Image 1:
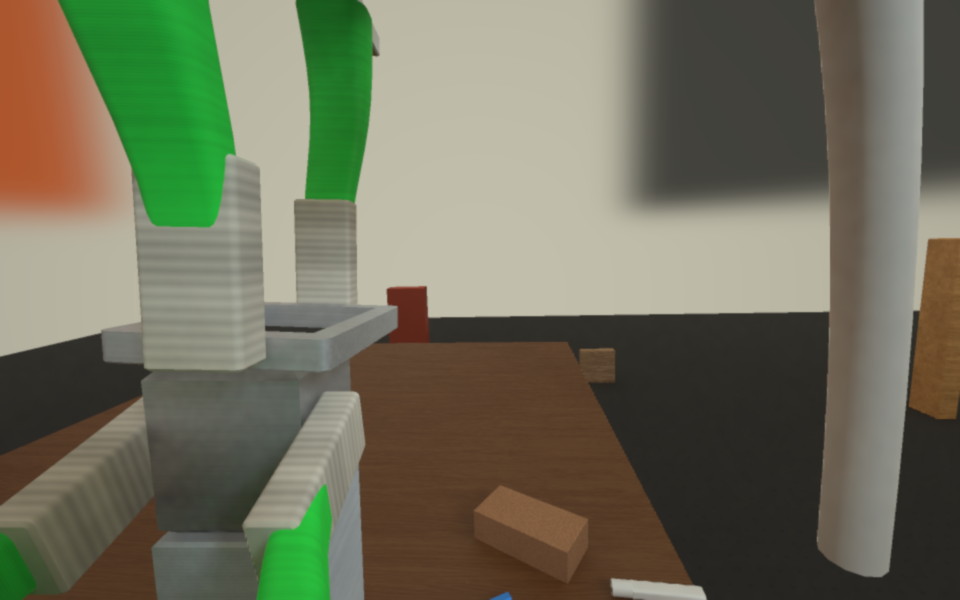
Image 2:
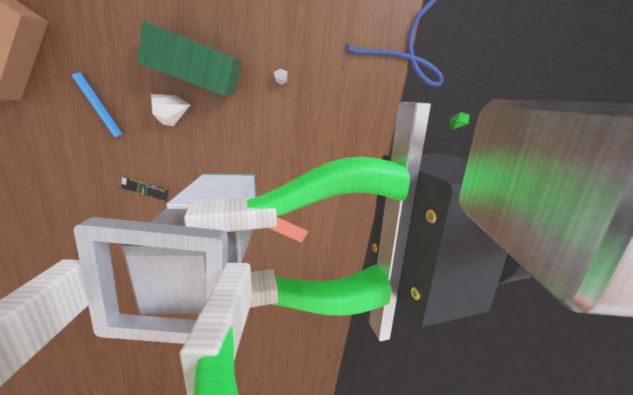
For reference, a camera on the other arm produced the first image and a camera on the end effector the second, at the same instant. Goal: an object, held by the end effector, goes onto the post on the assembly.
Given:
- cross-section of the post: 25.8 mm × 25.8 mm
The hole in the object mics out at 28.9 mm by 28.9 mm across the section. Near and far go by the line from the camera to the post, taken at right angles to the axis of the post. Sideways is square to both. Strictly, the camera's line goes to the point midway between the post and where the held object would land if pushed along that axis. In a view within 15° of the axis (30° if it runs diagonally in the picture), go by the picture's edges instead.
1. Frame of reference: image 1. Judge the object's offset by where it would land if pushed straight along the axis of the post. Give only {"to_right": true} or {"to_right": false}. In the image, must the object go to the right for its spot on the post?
{"to_right": false}

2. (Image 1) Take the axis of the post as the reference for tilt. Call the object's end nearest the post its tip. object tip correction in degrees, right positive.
1.8

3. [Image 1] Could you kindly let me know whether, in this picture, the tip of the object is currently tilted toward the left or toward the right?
The tip is tilted toward the left.

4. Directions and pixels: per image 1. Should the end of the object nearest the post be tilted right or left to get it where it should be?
right
